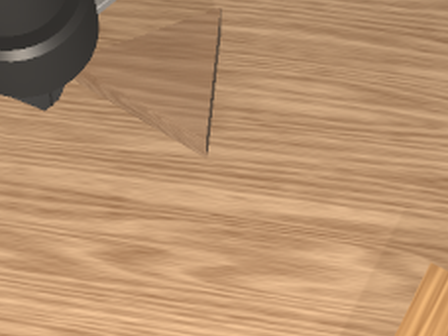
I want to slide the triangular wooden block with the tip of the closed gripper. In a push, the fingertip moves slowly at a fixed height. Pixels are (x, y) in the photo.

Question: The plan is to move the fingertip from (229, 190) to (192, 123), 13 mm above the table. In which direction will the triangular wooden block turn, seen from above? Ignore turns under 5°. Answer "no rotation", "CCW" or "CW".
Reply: no rotation
